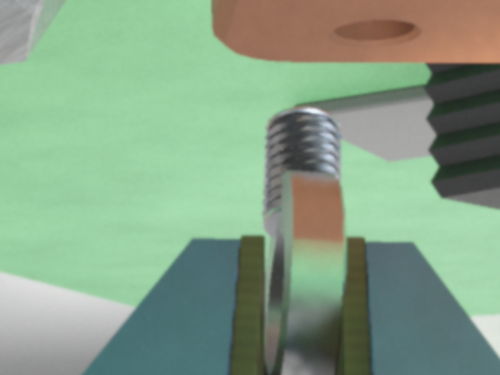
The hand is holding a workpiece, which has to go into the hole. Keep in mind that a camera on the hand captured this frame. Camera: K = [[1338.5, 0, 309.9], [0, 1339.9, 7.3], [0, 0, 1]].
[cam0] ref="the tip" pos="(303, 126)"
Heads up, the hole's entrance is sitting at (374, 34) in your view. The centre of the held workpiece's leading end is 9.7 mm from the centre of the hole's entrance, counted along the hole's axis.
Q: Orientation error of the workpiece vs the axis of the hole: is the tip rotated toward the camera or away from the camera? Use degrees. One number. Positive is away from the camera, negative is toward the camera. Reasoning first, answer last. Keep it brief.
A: If it were straight, the workpiece would be seen about 77° from end-on
It's seen about 56° from end-on
Its rear end leans 77 - 56 = 21° toward the camera, so its tip points away from the camera
Answer: 21
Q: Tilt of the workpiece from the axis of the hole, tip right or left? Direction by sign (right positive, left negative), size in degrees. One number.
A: 2
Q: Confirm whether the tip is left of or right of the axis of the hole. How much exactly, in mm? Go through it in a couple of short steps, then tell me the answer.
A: Tip at (303, 126), hole at (374, 34)
Gap along the axis ≈ 9.7 mm
Pushed straight in, it lands at (299, 36)
Its miss has a component of 75.1 px left
Scale that way ≈ 9.41 px/mm
Offset = 75.1 / 9.41 = 8.0 mm
Answer: left, 8.0 mm
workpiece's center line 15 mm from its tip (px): (301, 255)
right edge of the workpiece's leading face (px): (340, 125)
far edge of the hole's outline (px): (374, 46)
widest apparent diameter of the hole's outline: 81 px
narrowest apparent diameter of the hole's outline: 24 px
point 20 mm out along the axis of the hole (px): (386, 222)
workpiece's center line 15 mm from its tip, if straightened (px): (309, 272)
